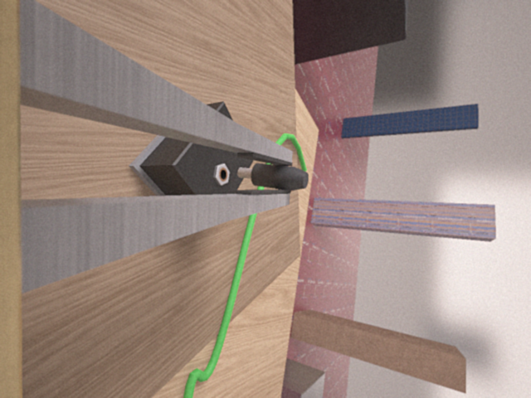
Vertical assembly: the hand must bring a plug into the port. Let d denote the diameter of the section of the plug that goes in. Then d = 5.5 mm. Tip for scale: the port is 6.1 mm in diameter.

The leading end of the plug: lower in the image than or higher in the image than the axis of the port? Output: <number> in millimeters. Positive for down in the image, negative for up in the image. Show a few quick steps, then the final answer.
Leading end at (239, 172), port at (223, 174)
Gap along the axis ≈ 13.9 mm
Pushed straight in, it lands at (219, 172)
Its miss has a component of 2.0 px up in the image
Scale that way ≈ 1.72 px/mm
Offset = 2.0 / 1.72 = 1.2 mm
=> -1.2
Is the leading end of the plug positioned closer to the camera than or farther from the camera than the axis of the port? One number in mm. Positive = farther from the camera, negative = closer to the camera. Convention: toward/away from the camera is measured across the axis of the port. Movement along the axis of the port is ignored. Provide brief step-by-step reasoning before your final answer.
Leading end at (239, 172), port at (223, 174)
Gap along the axis ≈ 13.9 mm
Pushed straight in, it lands at (219, 172)
Its miss has a component of 4.1 px closer to the camera
Scale that way ≈ 1.09 px/mm
Offset = 4.1 / 1.09 = 3.8 mm
=> -3.8
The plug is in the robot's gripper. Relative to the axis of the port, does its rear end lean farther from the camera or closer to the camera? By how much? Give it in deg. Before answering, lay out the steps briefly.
If it were straight, the plug would be seen about 55° from end-on
It's seen about 58° from end-on
Its rear end leans 58 - 55 = 3° farther from the camera, so its leading end points closer to the camera
=> Farther, 3°
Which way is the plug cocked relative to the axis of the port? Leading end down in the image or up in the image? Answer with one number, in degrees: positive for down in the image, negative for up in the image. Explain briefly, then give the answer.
Leading end at (239, 172)
30 mm back along its center line: (289, 178)
If it were straight, that would be at (288, 171)
The difference has a component of 6.8 px down in the image
At about 2.01 px/mm, that's 6.8 / 2.01 = 3.4 mm
Its rear end leans asin(3.4 / 30) = 7° that way, so its leading end points up in the image
=> -7
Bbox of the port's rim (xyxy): [220, 169, 226, 179]
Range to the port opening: 15.9 cm
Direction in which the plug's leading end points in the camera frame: [-0.89, -0.15, 0.44]
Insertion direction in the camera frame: [-0.87, -0.04, 0.49]
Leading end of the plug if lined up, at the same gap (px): (243, 174)
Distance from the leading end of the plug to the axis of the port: 3.9 mm
